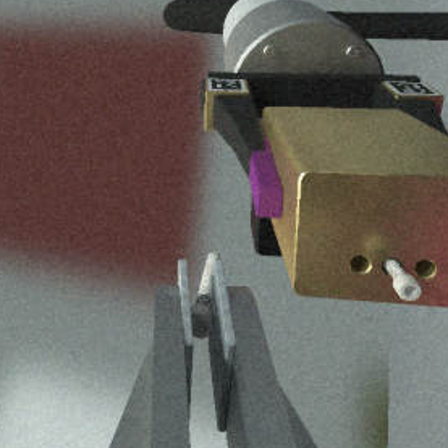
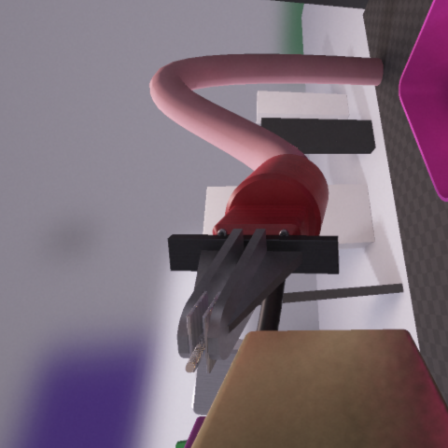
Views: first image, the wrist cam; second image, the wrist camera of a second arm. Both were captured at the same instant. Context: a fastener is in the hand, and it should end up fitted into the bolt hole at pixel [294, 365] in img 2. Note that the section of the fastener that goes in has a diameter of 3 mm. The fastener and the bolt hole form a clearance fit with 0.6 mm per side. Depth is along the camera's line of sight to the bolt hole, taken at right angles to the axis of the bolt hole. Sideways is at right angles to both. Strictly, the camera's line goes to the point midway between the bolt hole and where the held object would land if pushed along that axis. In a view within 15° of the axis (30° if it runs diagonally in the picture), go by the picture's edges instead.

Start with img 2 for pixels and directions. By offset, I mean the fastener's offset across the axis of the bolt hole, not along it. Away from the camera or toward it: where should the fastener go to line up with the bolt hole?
Toward it
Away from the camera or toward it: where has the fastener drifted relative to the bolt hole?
Away from it
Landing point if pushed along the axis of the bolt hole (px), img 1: [213, 234]
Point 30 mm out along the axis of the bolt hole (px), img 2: [301, 319]
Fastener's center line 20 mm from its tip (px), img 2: [203, 341]
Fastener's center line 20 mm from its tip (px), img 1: [201, 316]
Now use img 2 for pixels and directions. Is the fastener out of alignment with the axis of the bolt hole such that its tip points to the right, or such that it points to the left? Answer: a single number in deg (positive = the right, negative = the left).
5
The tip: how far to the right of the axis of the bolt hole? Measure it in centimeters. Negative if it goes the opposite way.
-2.79
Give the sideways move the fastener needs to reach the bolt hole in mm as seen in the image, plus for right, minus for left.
+27.9 mm
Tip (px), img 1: [214, 258]
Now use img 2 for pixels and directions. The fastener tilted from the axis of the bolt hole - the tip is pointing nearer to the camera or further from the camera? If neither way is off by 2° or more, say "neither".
Nearer
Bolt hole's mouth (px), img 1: [360, 264]
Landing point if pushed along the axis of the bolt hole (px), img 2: [175, 388]
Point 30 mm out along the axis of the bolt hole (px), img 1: [426, 374]
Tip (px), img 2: [189, 367]
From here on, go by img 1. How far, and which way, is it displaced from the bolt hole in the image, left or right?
29.4 mm left
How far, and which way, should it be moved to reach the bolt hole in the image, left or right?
29.4 mm right
